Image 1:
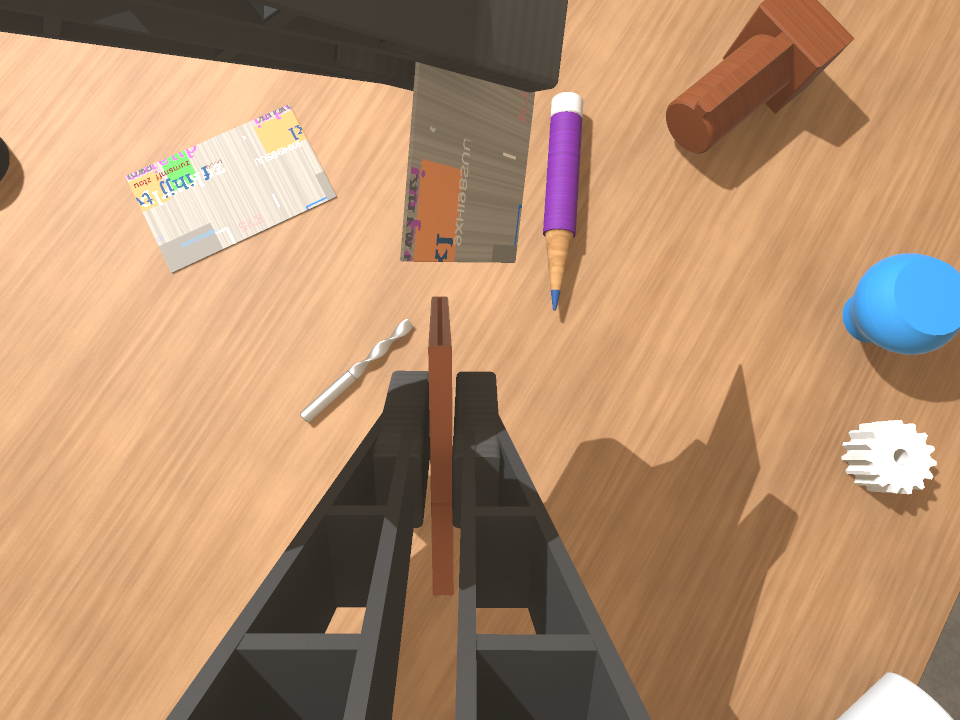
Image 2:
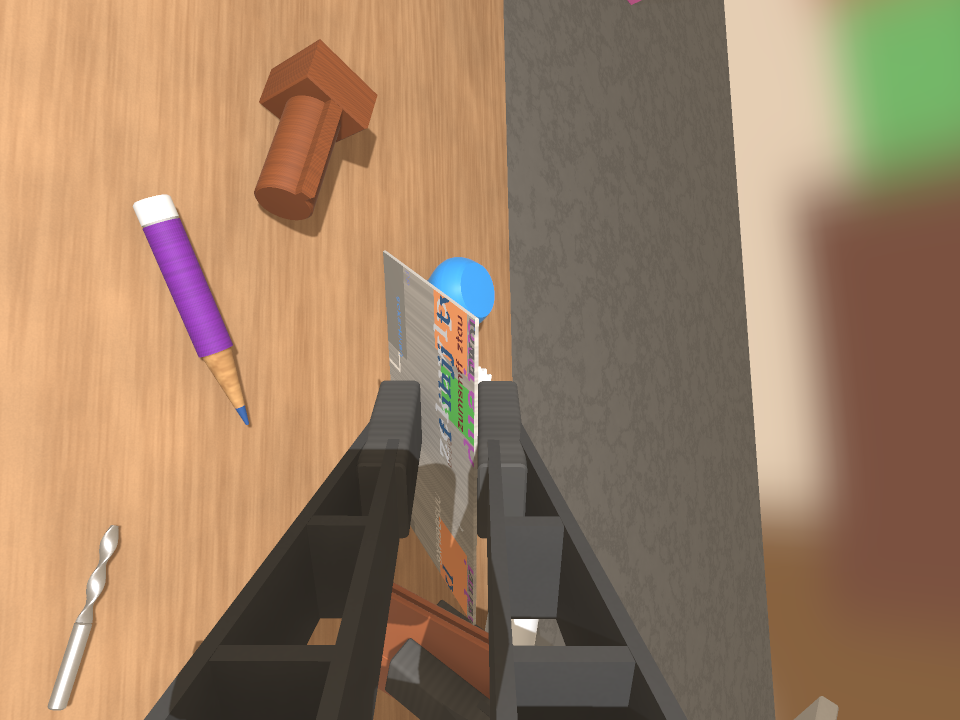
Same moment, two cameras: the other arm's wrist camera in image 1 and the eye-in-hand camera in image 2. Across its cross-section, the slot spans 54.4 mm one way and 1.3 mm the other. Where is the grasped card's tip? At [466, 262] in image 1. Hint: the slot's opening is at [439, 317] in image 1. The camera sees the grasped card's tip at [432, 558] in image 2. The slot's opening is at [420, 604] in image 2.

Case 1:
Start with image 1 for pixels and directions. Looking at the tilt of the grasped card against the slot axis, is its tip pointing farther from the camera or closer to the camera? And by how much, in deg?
closer, 4°
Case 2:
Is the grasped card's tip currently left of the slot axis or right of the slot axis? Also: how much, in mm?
right, 7 mm
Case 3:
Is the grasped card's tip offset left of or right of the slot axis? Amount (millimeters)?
right, 7 mm
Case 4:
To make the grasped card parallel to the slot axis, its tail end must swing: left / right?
left
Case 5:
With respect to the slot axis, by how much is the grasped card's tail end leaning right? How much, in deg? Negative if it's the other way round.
+6
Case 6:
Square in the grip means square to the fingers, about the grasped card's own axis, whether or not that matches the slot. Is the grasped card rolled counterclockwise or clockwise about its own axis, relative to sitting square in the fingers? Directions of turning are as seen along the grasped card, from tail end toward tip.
counterclockwise
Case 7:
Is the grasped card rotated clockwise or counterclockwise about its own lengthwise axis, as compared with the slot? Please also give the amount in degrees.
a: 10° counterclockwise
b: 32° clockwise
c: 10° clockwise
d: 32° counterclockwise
b
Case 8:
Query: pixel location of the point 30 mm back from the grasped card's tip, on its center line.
[479, 132]
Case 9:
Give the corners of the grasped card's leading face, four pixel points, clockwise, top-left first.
[403, 261], [510, 262], [513, 262], [407, 261]
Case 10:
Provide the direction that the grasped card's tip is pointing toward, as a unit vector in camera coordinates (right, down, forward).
[-0.11, 0.97, 0.20]
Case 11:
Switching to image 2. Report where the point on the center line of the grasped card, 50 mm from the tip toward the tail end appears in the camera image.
[428, 411]
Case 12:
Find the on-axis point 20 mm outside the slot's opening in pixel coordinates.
[418, 559]
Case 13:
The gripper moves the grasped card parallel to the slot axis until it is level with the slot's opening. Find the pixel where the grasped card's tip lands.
[433, 588]
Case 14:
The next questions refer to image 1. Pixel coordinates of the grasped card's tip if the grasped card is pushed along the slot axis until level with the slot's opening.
[466, 317]
